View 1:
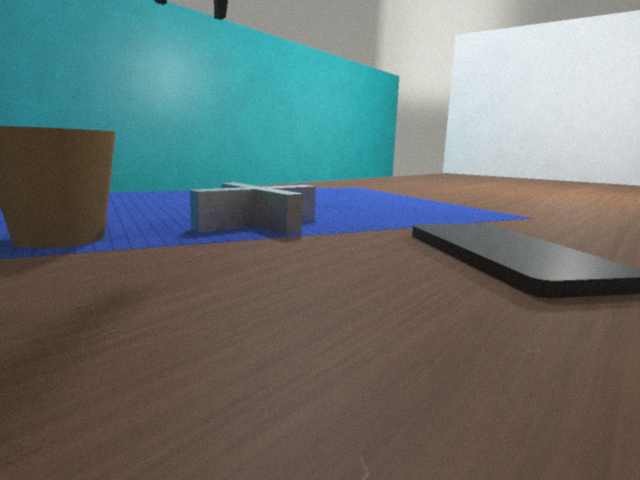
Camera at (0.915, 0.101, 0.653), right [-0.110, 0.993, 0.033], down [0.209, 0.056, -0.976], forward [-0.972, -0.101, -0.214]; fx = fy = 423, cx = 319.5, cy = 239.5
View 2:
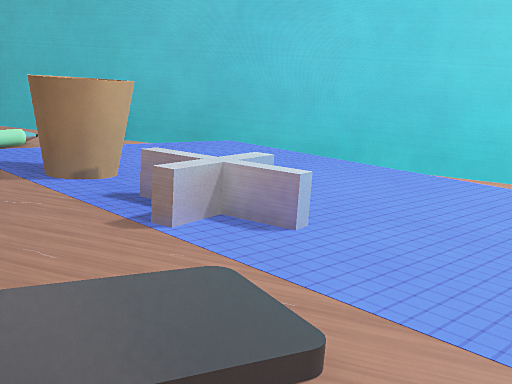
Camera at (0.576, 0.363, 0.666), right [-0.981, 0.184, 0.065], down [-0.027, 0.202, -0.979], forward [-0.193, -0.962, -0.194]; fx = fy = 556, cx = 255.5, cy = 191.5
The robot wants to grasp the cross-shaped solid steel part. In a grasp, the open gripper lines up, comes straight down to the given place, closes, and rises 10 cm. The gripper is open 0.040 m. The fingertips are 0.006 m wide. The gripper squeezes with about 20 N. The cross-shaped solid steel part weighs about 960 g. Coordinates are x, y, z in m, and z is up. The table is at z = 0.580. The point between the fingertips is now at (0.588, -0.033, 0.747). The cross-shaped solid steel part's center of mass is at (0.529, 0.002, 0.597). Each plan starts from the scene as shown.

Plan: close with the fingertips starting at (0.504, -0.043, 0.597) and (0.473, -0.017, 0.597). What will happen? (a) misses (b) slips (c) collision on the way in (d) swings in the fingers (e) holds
d

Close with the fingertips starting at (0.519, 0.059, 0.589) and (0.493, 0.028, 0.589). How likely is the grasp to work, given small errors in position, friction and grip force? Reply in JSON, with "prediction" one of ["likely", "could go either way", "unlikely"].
{"prediction": "unlikely"}
